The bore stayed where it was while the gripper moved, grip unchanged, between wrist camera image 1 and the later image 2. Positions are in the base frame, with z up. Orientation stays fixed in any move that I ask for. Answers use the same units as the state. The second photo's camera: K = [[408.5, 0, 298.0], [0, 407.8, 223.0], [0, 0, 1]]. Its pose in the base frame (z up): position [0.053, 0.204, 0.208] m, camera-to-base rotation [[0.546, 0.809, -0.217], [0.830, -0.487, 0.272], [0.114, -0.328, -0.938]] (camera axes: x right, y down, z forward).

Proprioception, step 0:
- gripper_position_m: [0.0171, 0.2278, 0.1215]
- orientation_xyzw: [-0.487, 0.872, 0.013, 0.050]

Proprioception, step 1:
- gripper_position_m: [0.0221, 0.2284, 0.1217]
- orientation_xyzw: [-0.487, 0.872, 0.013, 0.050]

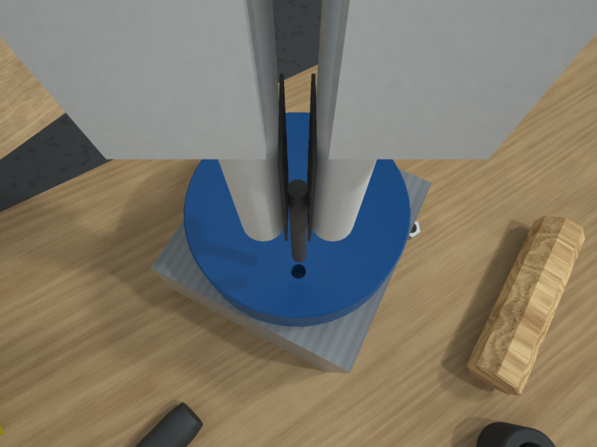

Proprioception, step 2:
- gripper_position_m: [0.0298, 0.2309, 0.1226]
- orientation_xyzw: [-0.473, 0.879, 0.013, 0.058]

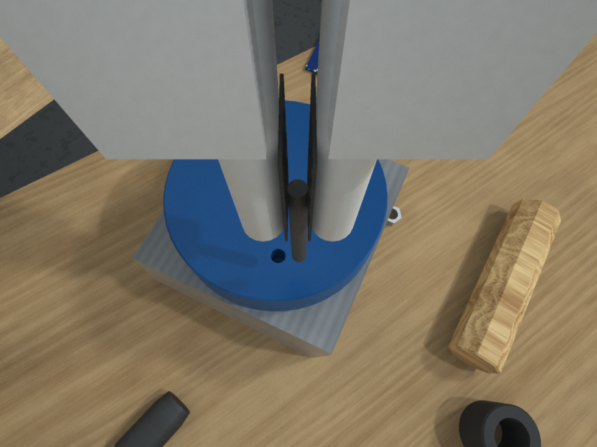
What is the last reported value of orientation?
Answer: [-0.473, 0.879, 0.013, 0.058]
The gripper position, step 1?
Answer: [0.0221, 0.2284, 0.1217]
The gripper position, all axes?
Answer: [0.0298, 0.2309, 0.1226]
